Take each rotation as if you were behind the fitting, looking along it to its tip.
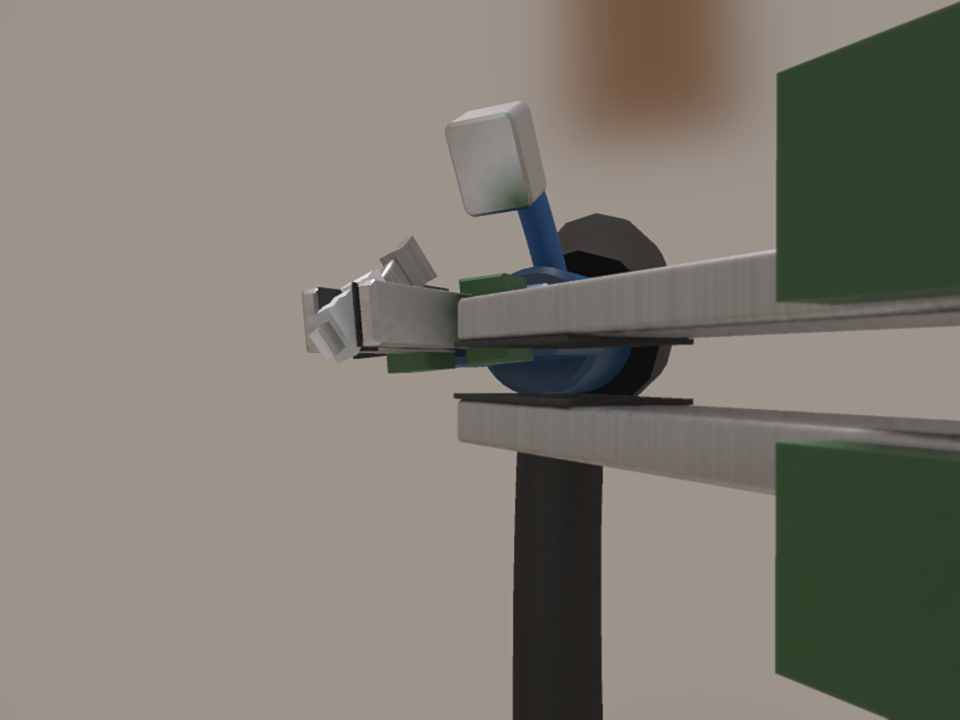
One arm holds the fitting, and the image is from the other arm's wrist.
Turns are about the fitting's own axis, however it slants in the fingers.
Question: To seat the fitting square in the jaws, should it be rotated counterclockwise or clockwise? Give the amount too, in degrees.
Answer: 18° counterclockwise
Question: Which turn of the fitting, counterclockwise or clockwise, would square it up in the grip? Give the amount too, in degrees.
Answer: 18° counterclockwise
